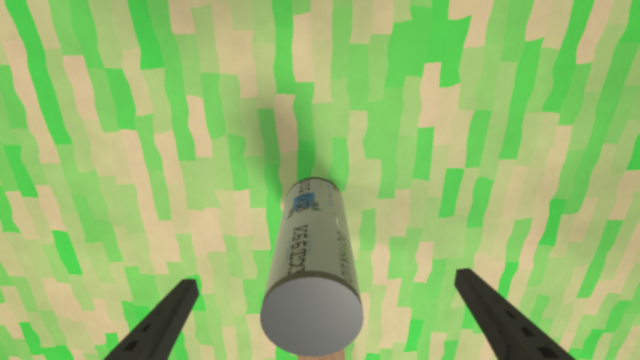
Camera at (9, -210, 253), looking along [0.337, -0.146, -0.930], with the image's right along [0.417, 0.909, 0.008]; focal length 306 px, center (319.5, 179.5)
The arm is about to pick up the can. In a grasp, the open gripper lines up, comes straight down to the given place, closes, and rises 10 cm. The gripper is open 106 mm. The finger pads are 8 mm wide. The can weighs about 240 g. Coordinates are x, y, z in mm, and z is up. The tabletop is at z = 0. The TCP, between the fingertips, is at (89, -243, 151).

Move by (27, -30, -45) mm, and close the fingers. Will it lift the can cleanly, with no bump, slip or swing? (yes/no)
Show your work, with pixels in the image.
Open fingertips: (207, 284) and (385, 277)
Their height above the table: 106 mm
Way in: clear.
The fingers overlap it by 28 mm from their tips.
Width at the pads: 54 mm
Once gripped, the pads press on it head-on.
Weight: about 240 g
Center of mass: (313, 245), 2 mm horizontally from the middle of where it's gripped
The pads can hold that.
Answer: yes

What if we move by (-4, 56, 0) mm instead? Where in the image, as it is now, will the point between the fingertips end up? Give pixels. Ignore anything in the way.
(456, 224)

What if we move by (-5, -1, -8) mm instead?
(319, 262)

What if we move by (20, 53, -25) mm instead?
(442, 239)

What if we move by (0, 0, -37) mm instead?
(324, 234)

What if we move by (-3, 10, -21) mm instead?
(342, 240)

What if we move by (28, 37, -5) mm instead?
(427, 292)

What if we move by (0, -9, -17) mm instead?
(306, 263)

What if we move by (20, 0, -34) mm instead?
(339, 265)
